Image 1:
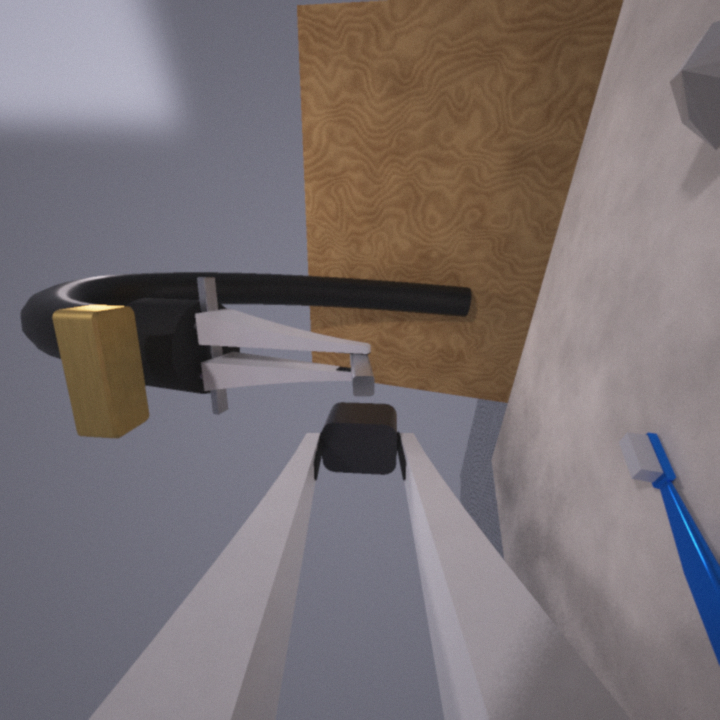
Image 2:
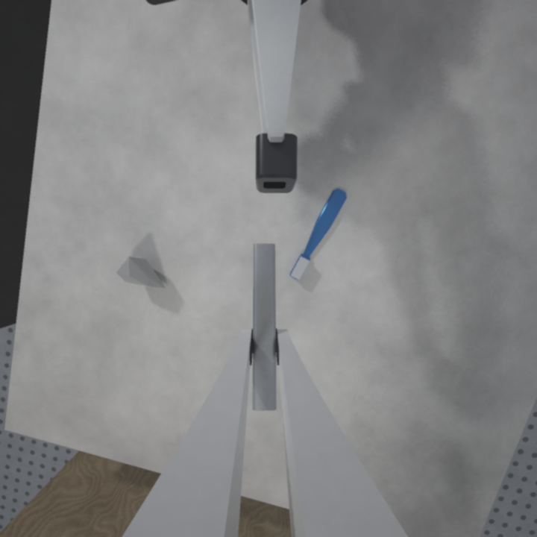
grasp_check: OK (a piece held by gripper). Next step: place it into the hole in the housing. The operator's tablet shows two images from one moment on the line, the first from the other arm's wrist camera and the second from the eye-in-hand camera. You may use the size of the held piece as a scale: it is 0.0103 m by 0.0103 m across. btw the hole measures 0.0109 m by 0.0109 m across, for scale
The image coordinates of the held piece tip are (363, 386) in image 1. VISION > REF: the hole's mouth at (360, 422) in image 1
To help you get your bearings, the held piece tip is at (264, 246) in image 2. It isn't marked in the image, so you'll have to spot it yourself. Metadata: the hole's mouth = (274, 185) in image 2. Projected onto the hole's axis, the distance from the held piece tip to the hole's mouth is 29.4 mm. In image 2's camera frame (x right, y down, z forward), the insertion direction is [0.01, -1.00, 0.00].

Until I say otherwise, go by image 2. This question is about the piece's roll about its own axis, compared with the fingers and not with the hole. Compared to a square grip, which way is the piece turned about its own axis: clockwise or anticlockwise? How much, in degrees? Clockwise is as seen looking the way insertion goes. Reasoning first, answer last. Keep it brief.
Across its tip, its midline runs from (253, 246) to (275, 246)
Square in the fingers, that would run from (253, 246) to (275, 246)
So it's rolled about 0°
=> 0 degrees
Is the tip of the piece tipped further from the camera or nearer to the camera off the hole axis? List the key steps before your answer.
If it were straight, the piece would be seen about 85° from end-on
It's seen about 77° from end-on
Its rear end leans 85 - 77 = 8° nearer to the camera, so its tip points further from the camera
=> Further
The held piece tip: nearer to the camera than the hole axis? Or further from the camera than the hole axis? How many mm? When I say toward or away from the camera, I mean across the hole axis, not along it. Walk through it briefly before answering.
Image 2: tip at (264, 246), hole at (274, 185)
Image 1: tip at (363, 386), hole at (360, 422)
Let g be the gap along the axis, d the offset away from image 2's camera, and s the offset to the right in image 2
s ≈ -4.7 mm
In image 2 it looks 27.6 mm out along the axis: 0.95 g + 0.3 d + 0.01 s = 27.6
In image 1 it looks -1.9 mm across the axis (right is positive): 0.99 d + 0.17 s = -1.9
Solving: g = 29.5 mm, d = -1.1 mm
=> 1.1 mm nearer
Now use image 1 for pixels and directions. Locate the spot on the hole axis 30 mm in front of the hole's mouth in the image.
(365, 395)
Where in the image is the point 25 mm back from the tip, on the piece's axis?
(361, 370)
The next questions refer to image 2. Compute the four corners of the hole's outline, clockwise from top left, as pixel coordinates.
(263, 181), (286, 181), (284, 188), (263, 188)
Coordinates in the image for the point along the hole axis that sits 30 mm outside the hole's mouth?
(274, 247)
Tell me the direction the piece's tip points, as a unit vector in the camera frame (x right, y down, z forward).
[0.00, -0.99, 0.14]
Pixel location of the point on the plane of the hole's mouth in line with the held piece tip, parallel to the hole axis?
(264, 184)
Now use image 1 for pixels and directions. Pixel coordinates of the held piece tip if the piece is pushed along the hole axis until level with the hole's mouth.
(357, 411)
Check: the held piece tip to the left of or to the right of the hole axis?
Left
